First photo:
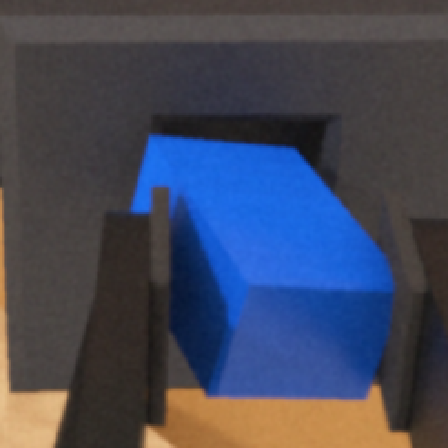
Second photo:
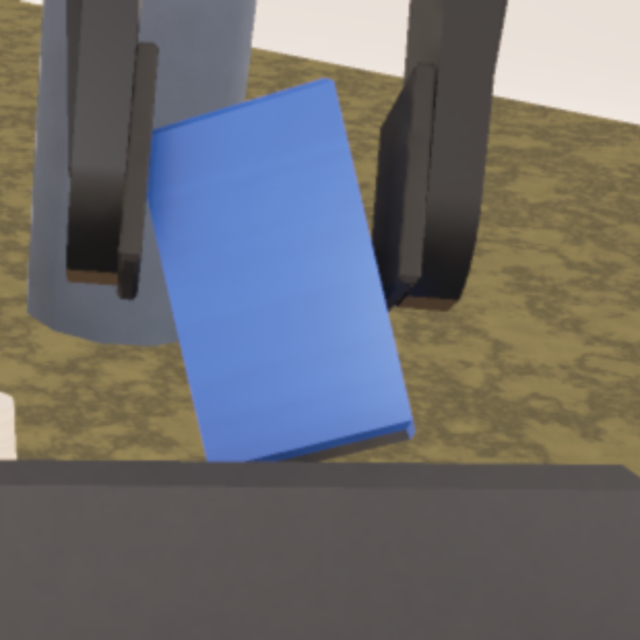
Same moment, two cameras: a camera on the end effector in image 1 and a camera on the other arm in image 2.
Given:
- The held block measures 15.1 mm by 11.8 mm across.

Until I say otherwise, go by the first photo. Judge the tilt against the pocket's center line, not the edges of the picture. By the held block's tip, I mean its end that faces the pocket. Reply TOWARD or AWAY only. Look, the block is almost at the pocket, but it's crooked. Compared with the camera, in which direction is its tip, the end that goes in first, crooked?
TOWARD
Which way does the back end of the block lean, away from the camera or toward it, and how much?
Away from the camera, 3 degrees.
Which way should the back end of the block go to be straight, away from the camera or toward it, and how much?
Toward the camera, 3 degrees.
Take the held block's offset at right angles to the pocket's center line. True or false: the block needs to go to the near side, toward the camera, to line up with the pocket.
False
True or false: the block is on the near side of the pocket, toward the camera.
True
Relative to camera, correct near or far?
Far
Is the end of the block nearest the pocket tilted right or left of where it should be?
left
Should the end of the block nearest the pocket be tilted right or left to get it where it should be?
right
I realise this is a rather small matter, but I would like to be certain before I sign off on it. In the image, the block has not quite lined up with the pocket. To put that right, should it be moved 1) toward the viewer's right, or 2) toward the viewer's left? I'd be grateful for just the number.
1
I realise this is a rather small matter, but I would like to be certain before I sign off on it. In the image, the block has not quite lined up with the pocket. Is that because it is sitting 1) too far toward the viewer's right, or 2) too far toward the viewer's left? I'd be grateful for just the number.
2
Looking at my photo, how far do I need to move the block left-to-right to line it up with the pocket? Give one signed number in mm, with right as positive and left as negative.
+3.7 mm
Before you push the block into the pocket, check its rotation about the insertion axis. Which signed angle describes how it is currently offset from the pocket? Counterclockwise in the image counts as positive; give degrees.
-12°
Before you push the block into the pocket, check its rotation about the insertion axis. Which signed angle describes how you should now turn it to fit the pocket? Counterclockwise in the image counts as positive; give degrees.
+12°
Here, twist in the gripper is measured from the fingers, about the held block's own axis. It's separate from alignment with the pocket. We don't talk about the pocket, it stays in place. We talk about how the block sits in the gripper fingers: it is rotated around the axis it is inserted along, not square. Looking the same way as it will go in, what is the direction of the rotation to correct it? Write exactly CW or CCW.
CCW
